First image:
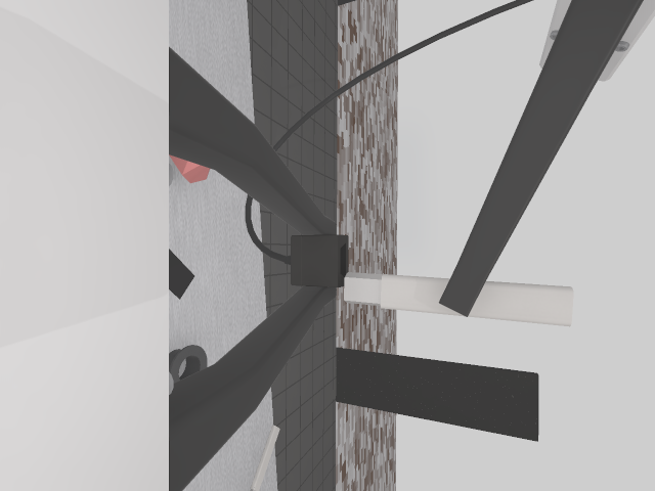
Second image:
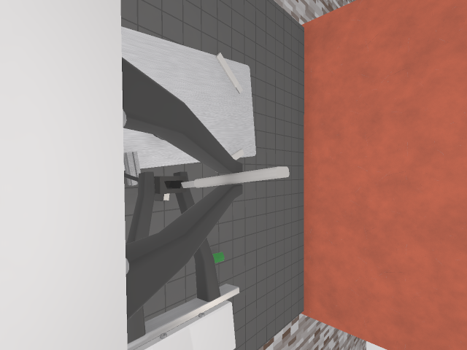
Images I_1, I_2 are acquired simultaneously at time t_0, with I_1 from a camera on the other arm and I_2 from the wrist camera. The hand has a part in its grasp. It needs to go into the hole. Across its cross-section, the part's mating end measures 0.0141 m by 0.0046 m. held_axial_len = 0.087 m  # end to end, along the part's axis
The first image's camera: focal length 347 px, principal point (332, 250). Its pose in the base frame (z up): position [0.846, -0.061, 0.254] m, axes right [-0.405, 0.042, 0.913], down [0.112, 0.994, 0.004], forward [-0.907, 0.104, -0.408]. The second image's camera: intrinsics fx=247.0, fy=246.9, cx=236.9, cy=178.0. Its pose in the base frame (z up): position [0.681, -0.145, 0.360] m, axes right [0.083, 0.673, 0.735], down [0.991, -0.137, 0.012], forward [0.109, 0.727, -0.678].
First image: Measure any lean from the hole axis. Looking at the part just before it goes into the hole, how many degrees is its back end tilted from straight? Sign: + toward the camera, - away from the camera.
-7°
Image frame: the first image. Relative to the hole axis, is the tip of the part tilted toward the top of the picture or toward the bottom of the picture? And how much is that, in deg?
up, 2 degrees
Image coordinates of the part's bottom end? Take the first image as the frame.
(345, 288)
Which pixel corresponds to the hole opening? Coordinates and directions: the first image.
(343, 260)
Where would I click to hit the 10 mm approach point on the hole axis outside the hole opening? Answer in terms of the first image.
(364, 261)
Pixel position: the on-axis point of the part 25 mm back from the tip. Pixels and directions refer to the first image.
(401, 292)
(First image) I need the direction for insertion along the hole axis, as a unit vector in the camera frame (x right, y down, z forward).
[-0.91, 0.00, 0.41]
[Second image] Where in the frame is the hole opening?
(173, 184)
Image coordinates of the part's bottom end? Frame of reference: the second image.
(187, 184)
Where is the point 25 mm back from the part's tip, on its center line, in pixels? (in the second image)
(209, 182)
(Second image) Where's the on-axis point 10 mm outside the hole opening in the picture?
(181, 185)
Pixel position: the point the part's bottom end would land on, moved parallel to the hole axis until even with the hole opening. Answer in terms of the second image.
(186, 184)
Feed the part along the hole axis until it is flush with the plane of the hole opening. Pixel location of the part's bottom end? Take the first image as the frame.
(342, 287)
